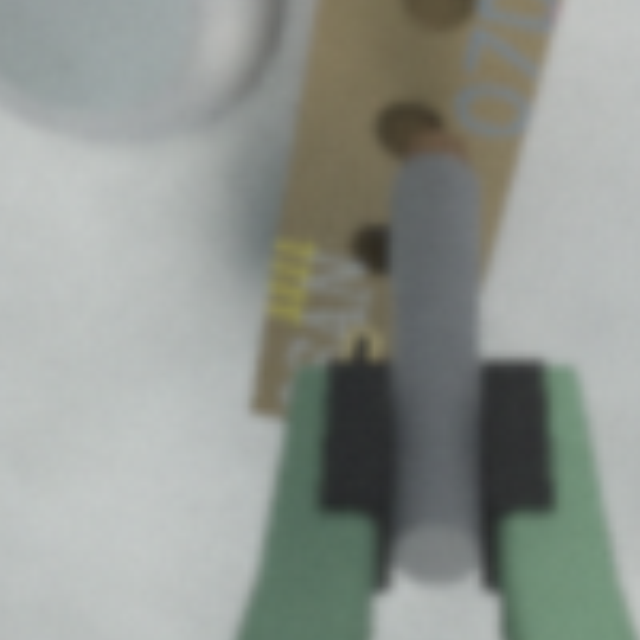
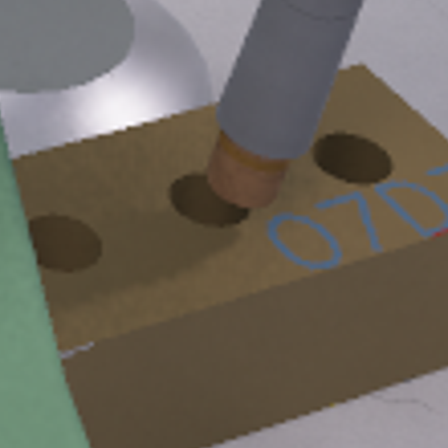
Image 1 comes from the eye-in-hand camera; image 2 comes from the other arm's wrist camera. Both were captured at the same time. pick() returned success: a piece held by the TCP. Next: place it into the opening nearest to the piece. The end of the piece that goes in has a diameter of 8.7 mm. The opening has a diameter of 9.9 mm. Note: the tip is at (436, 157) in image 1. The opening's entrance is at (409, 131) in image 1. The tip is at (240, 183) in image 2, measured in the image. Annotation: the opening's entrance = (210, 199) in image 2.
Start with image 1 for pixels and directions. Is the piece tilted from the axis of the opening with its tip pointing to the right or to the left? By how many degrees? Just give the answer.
5.6° left
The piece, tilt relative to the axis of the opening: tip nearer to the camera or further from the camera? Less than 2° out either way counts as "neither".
Further
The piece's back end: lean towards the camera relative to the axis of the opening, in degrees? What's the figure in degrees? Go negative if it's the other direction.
+7.5
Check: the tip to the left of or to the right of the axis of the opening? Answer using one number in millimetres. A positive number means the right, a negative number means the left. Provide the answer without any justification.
+4.2
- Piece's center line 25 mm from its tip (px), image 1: (436, 259)
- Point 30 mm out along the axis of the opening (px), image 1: (376, 270)
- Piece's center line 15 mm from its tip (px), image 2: (278, 88)
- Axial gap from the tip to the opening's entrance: 5.6 mm
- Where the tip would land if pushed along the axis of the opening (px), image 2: (234, 219)
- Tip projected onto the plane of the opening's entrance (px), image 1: (440, 134)
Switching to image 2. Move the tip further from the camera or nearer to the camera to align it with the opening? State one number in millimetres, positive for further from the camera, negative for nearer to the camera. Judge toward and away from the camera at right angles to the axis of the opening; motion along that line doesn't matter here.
+2.7
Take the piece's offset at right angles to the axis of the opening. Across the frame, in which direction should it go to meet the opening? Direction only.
left
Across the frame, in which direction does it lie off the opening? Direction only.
right
